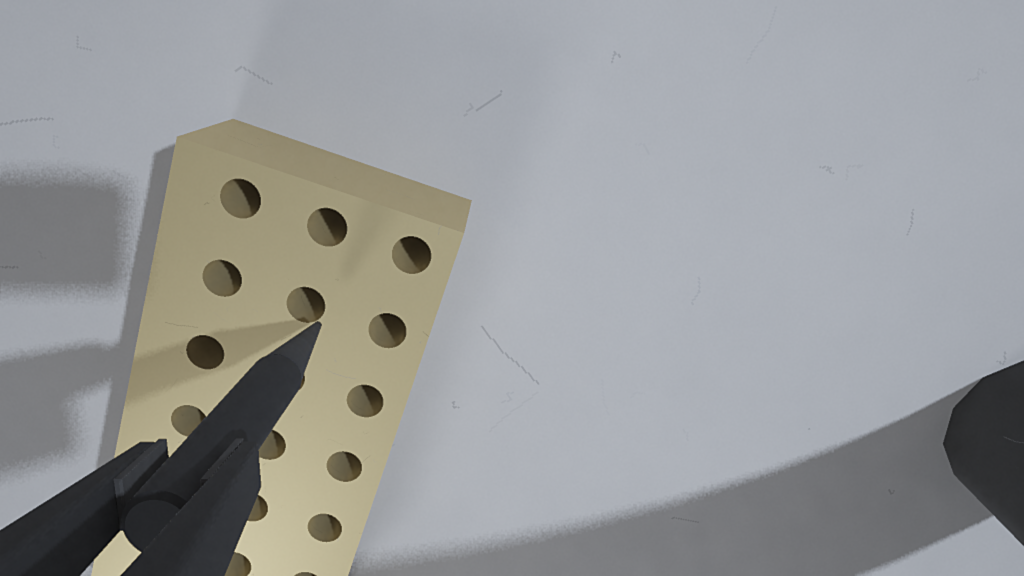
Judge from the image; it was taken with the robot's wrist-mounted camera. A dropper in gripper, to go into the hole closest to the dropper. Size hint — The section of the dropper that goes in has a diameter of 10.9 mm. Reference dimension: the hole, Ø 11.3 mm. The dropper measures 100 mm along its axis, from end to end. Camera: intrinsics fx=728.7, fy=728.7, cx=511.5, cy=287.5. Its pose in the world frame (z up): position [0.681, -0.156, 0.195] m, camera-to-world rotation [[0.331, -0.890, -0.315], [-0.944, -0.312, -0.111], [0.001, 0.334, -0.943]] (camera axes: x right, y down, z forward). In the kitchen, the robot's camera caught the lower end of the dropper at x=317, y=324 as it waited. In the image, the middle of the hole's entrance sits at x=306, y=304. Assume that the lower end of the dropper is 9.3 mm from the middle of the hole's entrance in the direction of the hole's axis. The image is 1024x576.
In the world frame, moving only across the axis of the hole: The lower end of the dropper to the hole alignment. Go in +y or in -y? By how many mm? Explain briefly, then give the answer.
Move right ≈ -5.6 mm, along [0.33, -0.94, 0.00]
Move down in the image ≈ -2.4 mm, along [-0.94, -0.33, 0.00]
y: -5.6 × -0.94 + -2.4 × -0.33 = 6.1 mm
Answer: 6.1 mm +y
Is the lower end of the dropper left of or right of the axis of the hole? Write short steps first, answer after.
Tip at x=317, y=324, hole at x=306, y=304
Gap along the axis ≈ 9.3 mm
Pushed straight in, it lands at x=325, y=312
Its miss has a component of 19.2 px right
Scale that way ≈ 3.43 px/mm
Offset = 19.2 / 3.43 = 5.6 mm
Answer: Right
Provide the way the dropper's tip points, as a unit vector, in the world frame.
[-0.09, -0.01, -1.00]
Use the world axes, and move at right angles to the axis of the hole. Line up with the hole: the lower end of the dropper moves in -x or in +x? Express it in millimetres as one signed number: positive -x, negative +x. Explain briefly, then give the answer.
Move right ≈ -5.6 mm, along [0.33, -0.94, 0.00]
Move down in the image ≈ -2.4 mm, along [-0.94, -0.33, 0.00]
x: -5.6 × 0.33 + -2.4 × -0.94 = 0.4 mm
Answer: -0.4
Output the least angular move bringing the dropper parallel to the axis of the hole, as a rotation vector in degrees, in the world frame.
[0, -5, 0]
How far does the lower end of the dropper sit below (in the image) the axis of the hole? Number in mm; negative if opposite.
2.4
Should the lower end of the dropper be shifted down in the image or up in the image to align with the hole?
Up
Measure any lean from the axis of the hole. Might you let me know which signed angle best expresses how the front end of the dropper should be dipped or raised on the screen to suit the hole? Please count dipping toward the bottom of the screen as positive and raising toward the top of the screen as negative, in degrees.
-5°
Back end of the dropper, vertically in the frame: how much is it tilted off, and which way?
5°, up
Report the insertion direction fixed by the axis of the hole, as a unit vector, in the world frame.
[0.00, 0.00, -1.00]
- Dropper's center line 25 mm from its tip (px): x=294, y=355
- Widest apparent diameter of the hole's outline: 40 px
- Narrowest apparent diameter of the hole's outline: 35 px
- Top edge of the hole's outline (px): x=304, y=286
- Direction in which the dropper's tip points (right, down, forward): [-0.02, -0.25, 0.97]
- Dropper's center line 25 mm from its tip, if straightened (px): x=292, y=363
